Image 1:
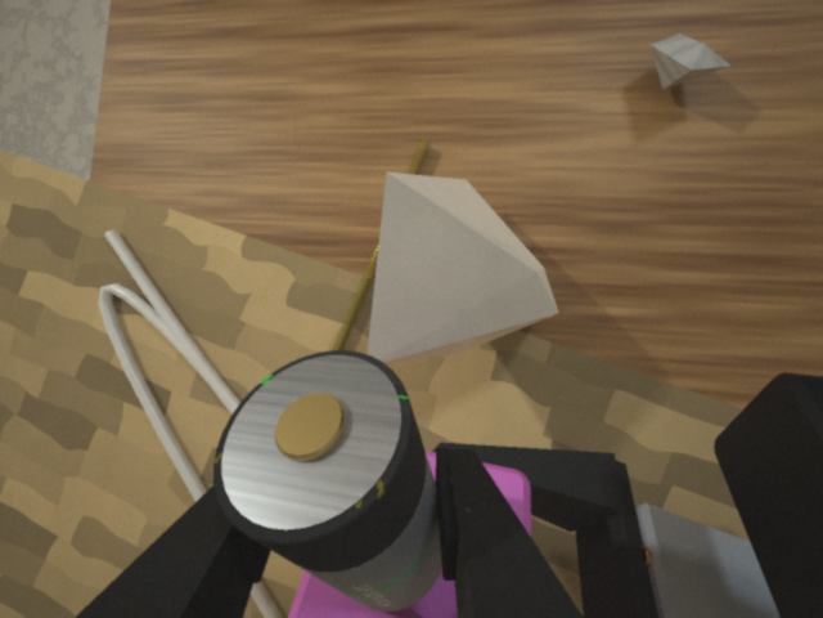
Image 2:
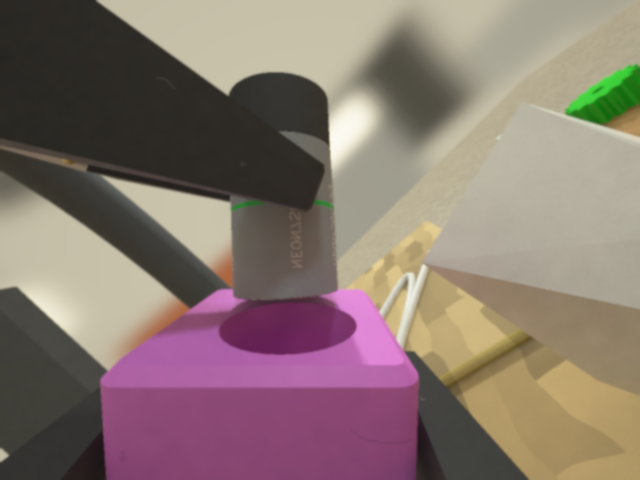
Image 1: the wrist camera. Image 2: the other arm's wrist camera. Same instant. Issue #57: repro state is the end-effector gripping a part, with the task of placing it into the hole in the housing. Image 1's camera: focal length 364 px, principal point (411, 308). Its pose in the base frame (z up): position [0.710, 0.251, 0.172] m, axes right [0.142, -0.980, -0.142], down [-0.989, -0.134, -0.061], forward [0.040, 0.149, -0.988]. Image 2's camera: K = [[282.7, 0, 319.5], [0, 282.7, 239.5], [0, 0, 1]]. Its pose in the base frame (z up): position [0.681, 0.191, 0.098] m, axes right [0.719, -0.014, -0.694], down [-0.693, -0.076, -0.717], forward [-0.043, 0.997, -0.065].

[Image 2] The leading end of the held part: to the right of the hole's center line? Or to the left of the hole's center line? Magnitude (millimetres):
Left, 0.6 mm
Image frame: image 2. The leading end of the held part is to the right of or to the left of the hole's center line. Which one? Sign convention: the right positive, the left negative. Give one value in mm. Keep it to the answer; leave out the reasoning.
-0.6
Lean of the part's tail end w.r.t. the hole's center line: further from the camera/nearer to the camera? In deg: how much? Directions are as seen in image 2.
Further, 9°
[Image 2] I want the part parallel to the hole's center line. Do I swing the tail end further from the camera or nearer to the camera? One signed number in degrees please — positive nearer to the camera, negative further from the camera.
9
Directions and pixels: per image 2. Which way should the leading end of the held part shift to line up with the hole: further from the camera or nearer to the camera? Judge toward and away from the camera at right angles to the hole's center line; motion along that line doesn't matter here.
Nearer
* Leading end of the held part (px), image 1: (391, 536)
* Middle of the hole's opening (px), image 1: (446, 543)
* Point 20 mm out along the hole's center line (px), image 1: (453, 513)
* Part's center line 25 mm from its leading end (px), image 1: (362, 496)
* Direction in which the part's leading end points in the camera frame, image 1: [0.16, 0.71, 0.68]
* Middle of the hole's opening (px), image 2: (289, 322)
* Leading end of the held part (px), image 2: (286, 293)
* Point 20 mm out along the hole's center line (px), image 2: (288, 227)
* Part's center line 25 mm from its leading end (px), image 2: (282, 195)
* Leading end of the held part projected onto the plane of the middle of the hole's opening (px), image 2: (286, 304)
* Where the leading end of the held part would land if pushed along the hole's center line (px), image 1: (391, 540)
